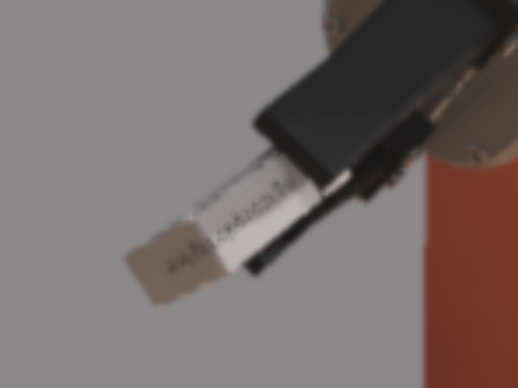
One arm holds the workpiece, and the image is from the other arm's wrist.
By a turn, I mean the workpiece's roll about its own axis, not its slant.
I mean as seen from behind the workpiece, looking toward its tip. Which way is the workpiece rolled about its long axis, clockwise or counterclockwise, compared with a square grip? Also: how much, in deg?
18 degrees counterclockwise
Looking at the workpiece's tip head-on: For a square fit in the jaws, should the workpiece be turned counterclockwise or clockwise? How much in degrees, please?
18 degrees counterclockwise
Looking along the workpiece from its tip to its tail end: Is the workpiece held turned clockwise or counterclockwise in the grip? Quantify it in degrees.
18 degrees clockwise
